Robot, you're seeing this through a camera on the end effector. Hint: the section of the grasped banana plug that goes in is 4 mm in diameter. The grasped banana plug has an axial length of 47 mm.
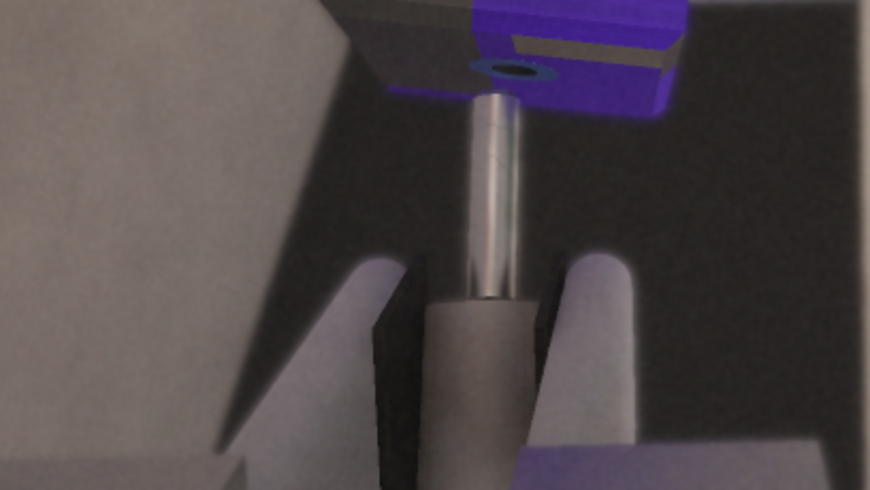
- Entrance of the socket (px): [514, 69]
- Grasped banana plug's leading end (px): [496, 93]
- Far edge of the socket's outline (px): [513, 74]
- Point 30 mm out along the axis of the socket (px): [465, 423]
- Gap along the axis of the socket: 0.0028 m
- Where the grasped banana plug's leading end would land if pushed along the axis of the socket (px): [501, 61]

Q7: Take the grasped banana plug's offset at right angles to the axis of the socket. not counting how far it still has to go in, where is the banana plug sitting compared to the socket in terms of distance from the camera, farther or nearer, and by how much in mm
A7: nearer, 2.6 mm

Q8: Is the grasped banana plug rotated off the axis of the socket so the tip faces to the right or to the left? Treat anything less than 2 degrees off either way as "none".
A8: Left

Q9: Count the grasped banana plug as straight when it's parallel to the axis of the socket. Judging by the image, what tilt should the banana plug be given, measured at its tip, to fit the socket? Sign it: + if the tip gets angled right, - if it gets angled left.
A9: 6.1°

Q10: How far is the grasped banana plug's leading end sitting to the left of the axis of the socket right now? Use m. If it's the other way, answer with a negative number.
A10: +0.0012

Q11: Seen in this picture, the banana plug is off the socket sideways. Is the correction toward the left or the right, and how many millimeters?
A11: Toward the right, 1.2 mm

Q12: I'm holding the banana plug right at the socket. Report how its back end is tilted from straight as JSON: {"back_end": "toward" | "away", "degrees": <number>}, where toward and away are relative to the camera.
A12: {"back_end": "toward", "degrees": 3.7}

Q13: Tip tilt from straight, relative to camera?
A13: 3.7° away from the camera.
